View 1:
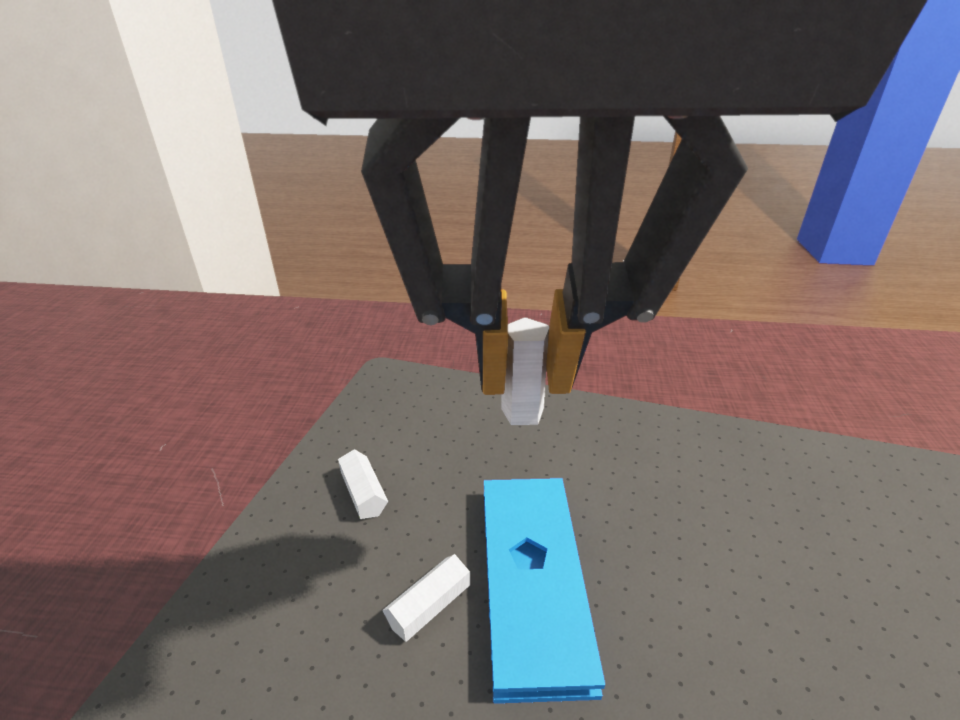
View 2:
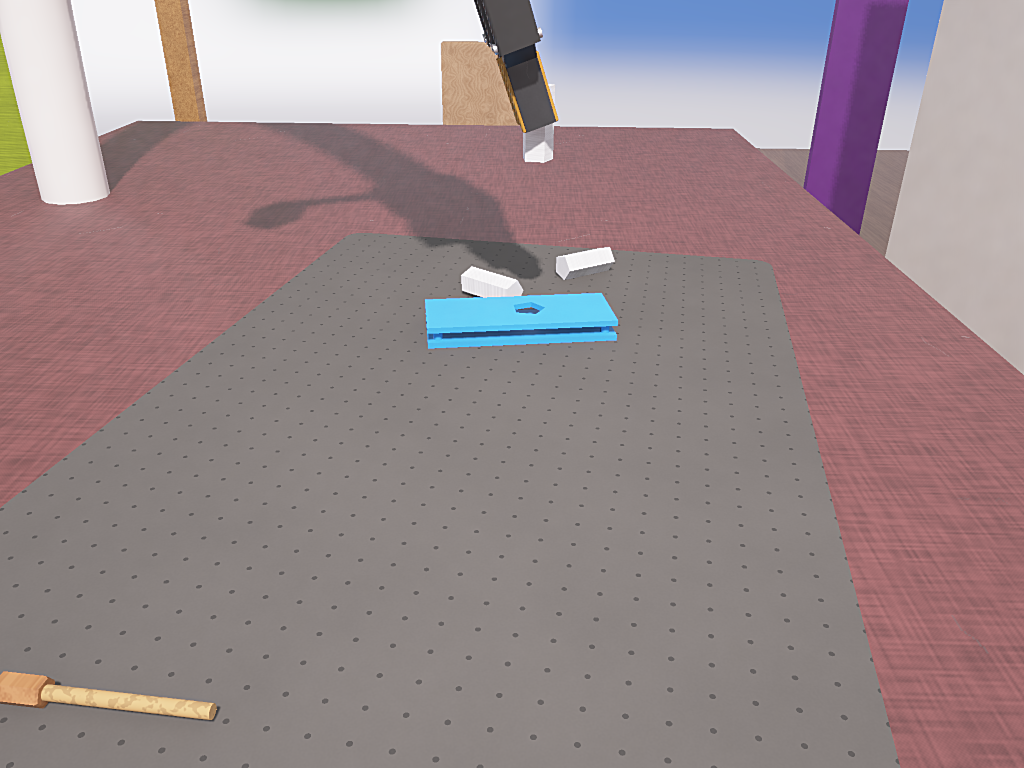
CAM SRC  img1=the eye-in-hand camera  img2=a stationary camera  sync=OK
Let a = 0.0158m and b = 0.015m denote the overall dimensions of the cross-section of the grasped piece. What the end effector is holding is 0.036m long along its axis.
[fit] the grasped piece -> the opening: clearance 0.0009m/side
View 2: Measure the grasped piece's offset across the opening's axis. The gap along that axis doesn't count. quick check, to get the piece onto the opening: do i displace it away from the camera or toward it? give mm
toward the camera, 6.0 mm
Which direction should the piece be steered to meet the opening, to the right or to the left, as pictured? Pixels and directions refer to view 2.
It should be steered to the left.
